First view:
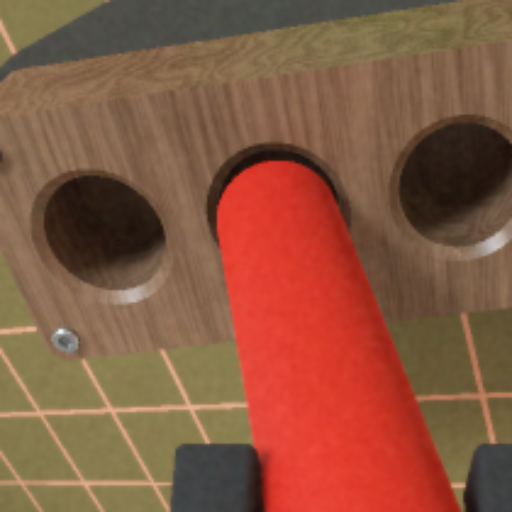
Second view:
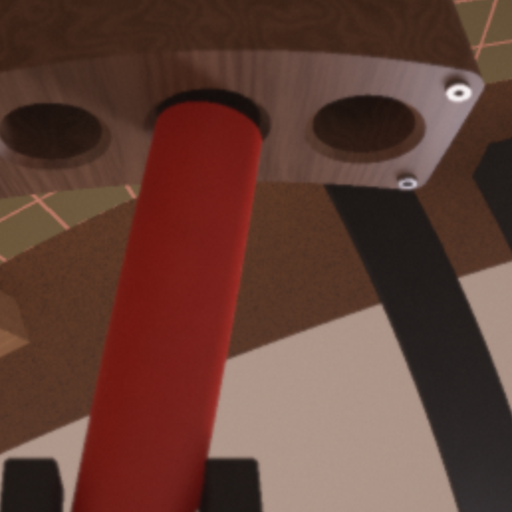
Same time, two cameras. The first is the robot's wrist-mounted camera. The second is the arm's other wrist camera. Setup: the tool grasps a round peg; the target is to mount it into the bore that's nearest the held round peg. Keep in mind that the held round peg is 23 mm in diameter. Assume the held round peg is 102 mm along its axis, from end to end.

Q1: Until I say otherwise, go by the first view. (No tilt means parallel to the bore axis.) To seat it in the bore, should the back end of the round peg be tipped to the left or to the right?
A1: left
